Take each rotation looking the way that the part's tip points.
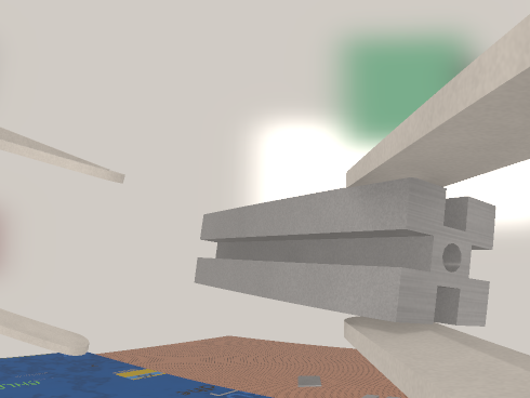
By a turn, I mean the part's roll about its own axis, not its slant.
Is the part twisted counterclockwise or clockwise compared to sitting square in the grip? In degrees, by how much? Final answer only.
clockwise, 7°

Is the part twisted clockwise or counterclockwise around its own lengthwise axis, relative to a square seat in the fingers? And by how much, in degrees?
clockwise, 7°
